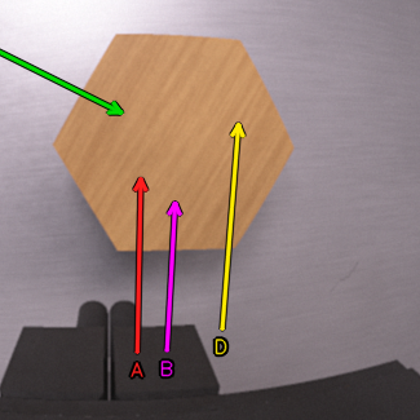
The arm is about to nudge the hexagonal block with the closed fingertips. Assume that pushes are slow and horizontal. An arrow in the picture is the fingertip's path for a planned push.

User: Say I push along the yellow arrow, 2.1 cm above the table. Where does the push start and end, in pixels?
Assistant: From (222, 328) to (238, 125)

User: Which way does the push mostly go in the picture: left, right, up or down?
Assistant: up

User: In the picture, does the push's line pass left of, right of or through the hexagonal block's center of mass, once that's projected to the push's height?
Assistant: Right of it

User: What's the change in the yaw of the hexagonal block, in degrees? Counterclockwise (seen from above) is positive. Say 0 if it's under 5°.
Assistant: 30
